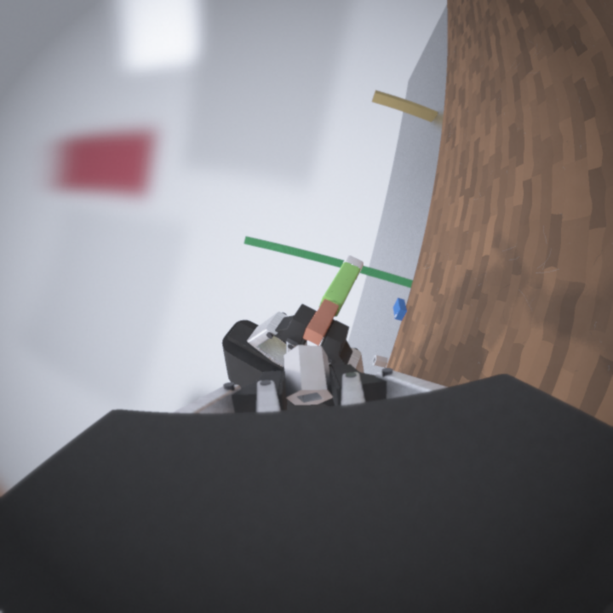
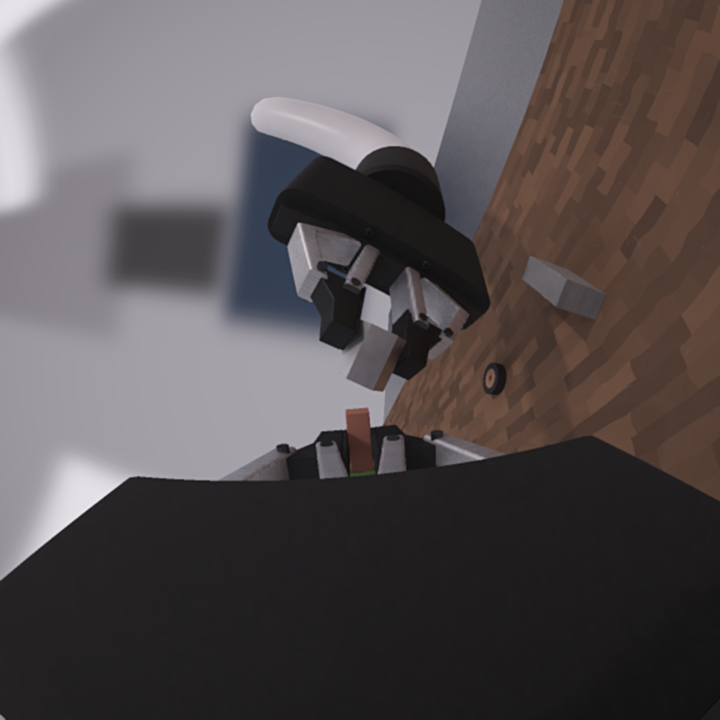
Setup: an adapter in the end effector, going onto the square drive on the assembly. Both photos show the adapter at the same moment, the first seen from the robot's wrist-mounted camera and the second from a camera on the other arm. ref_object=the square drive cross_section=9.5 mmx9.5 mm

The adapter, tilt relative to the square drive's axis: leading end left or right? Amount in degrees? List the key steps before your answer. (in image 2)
Leading end at (358, 381)
20 mm back along its center line: (379, 335)
If it were straight, that would be at (354, 331)
The difference has a component of 25.0 px right
At about 2.51 px/mm, that's 25.0 / 2.51 = 10.0 mm
Its back end leans asin(10.0 / 20) = 30° that way, so its leading end points left
Answer: left, 30°
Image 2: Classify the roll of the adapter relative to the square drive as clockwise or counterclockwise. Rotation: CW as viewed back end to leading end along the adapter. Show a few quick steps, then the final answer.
Across its leading end, its midline runs from (339, 374) to (375, 387)
Matched to the square drive, that would run from (336, 371) to (379, 390)
So it's rolled about 30° counterclockwise
Answer: counterclockwise
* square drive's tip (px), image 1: (312, 337)
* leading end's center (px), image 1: (306, 355)
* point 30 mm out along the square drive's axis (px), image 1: (286, 381)
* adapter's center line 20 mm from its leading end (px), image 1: (309, 392)
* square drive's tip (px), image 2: (357, 410)
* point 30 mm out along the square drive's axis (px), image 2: (350, 336)
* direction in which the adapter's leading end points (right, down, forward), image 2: [-0.42, 0.91, 0.06]
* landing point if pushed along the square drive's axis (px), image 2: (361, 410)
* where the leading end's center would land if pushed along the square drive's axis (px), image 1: (315, 338)
